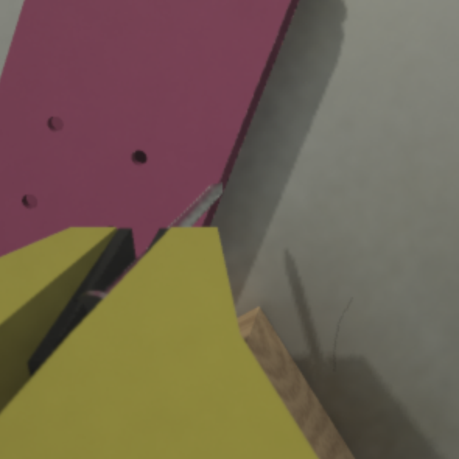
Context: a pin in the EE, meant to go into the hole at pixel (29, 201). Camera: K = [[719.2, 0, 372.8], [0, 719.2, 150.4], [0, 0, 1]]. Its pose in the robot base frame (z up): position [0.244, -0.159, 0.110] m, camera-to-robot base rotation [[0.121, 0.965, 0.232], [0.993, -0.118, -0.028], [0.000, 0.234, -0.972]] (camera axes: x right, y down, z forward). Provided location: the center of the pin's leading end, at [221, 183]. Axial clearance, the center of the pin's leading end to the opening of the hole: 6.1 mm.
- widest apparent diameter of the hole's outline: 16 px
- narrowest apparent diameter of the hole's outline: 14 px
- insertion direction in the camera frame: [0.00, -0.23, 0.97]
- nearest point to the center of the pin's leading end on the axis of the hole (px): [13, 212]
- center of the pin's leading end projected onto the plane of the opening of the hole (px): [228, 174]
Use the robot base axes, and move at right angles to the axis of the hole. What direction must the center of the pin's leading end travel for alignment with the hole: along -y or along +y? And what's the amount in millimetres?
-y, 37 mm
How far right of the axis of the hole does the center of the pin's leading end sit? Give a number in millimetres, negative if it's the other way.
37
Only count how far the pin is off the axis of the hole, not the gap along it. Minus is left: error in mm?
37 mm
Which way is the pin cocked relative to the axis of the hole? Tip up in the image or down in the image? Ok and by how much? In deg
up, 2°
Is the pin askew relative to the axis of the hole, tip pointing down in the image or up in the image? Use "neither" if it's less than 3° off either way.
neither
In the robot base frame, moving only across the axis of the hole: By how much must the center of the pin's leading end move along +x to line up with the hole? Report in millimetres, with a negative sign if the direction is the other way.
1
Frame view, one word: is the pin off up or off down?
up
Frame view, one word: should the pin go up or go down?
down
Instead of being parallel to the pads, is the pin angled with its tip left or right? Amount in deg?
right, 5°
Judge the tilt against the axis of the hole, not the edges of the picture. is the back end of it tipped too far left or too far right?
left
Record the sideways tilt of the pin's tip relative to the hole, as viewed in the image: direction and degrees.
Right, 5°
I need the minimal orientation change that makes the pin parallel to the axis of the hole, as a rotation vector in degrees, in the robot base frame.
[-5, -1, 0]
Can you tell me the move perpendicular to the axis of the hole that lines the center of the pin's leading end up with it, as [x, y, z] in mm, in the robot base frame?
[0.6, -36.9, 0.0]
